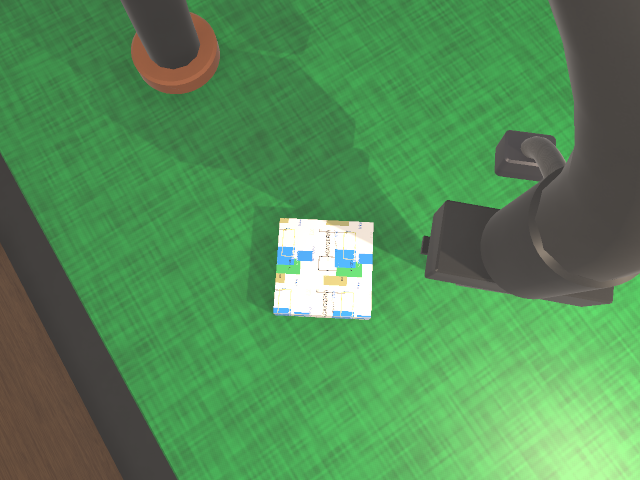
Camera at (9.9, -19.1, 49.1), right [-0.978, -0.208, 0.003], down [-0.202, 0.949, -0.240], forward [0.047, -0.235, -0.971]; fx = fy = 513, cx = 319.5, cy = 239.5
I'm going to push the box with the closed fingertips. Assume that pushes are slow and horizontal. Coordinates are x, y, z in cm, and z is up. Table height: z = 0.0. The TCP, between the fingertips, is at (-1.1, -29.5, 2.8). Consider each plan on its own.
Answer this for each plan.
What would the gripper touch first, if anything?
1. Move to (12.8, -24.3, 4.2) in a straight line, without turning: Nothing
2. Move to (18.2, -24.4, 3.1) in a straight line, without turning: Nothing
